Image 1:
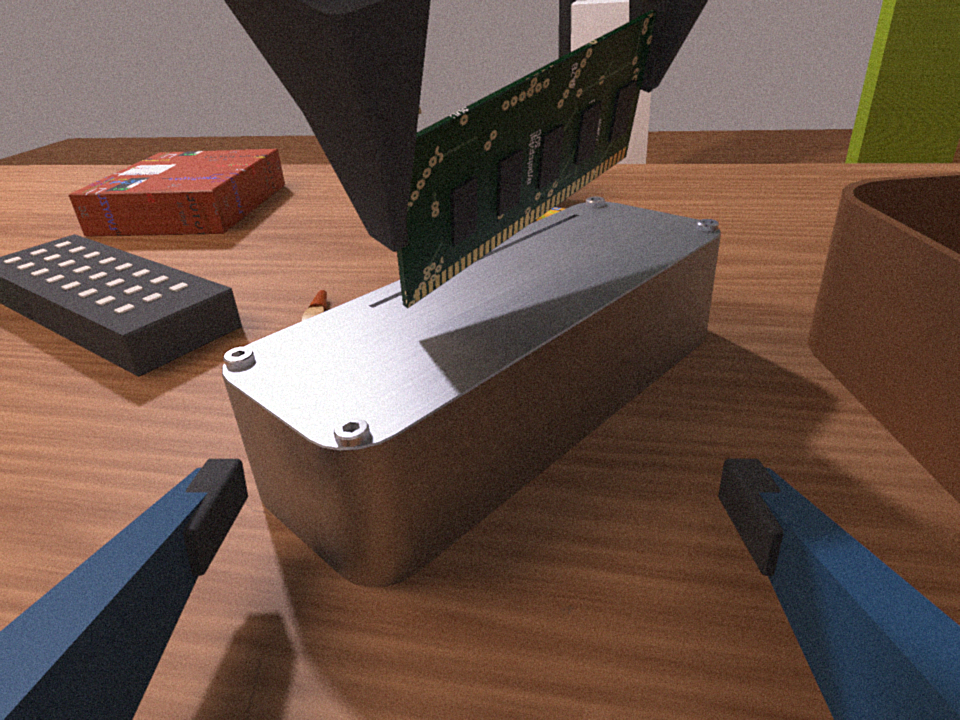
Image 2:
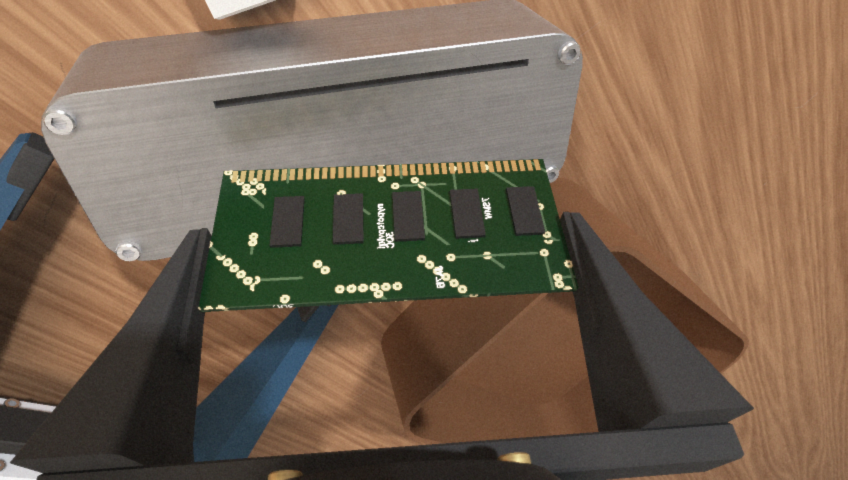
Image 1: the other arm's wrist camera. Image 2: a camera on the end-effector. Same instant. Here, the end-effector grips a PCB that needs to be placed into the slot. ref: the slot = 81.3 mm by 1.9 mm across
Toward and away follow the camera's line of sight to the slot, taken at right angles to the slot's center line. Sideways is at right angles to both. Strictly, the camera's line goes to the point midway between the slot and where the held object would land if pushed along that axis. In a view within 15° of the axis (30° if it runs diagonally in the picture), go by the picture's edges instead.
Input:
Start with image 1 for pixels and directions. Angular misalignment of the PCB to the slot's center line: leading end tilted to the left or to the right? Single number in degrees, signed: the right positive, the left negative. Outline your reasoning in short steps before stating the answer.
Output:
Leading end at [527, 222]
30 mm back along its center line: [537, 108]
If it were straight, that would be at [525, 92]
The difference has a component of 10.1 px to the right
At about 4.65 px/mm, that's 10.1 / 4.65 = 2.2 mm
Its rear end leans asin(2.2 / 30) = 4° that way, so its leading end points to the left
So: -4

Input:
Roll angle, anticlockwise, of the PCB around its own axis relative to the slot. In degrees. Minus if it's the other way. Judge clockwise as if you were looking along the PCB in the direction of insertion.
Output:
0

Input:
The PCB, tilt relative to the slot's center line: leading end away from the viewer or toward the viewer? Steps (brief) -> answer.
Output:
If it were straight, the PCB would be seen about 71° from end-on
It's seen about 52° from end-on
Its rear end leans 71 - 52 = 19° toward the viewer, so its leading end points away from the viewer
So: Away

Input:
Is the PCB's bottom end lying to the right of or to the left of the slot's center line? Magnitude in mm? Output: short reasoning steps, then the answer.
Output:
Leading end at [527, 222], slot at [488, 254]
Gap along the axis ≈ 13.0 mm
Pushed straight in, it lands at [528, 271]
Its miss has a component of 39.8 px to the right
Scale that way ≈ 3.77 px/mm
Offset = 39.8 / 3.77 = 10.6 mm
So: Right, 10.6 mm

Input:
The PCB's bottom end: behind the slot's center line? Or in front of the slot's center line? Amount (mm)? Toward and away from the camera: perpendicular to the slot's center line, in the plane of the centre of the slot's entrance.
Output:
In front, 13.2 mm

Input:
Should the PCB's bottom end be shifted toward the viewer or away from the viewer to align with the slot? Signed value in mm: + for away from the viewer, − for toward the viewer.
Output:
13.2

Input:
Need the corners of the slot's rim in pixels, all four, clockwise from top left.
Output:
[373, 303], [571, 215], [576, 216], [378, 305]

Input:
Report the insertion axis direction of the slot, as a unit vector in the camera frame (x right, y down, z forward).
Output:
[0.05, 0.86, 0.51]

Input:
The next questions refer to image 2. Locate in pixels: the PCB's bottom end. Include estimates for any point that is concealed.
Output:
[386, 166]

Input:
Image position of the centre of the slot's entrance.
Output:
[380, 82]

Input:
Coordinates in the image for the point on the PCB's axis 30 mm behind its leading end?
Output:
[391, 267]

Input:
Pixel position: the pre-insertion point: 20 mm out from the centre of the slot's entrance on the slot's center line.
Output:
[399, 117]

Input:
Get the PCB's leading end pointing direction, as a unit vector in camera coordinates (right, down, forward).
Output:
[-0.08, -0.83, 0.55]

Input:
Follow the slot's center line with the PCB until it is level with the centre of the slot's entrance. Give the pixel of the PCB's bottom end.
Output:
[376, 142]

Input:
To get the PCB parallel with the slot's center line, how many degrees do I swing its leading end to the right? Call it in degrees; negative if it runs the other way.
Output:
-16

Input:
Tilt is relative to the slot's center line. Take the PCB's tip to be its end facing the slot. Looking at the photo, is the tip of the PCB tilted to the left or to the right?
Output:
To the right.
